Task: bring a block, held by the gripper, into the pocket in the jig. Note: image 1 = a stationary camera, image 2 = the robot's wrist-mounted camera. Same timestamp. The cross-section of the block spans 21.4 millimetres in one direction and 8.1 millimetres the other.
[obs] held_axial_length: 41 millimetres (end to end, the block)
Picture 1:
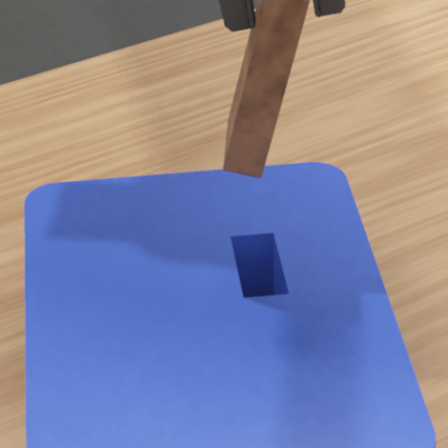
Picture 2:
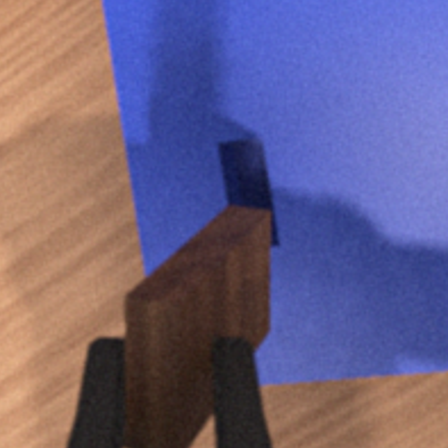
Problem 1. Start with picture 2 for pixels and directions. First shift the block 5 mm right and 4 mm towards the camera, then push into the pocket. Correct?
Not yet. That move goes the wrong way. Swing the block's rear end 12.4° right and 5.8° towards the camera, pivoting on its leading end. Twist it 9.8° counterclockwise, as seen from its rear end. Move the block 5 mm left and 4 mm towards the camera. Then push it straight in.
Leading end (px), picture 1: (243, 150)
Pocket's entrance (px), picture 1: (258, 264)
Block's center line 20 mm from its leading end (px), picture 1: (265, 66)
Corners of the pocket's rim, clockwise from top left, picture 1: (230, 236), (273, 232), (289, 293), (243, 298)
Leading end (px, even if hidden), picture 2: (250, 265)
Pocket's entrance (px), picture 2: (248, 194)
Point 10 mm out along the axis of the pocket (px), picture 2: (243, 208)
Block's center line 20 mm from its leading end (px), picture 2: (208, 314)
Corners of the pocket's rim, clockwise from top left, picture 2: (217, 142), (262, 137), (280, 246), (234, 250)
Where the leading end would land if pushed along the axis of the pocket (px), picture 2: (263, 219)
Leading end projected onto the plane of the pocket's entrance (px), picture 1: (245, 250)
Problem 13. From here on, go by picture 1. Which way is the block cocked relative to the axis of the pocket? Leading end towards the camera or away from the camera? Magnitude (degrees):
1.1° towards
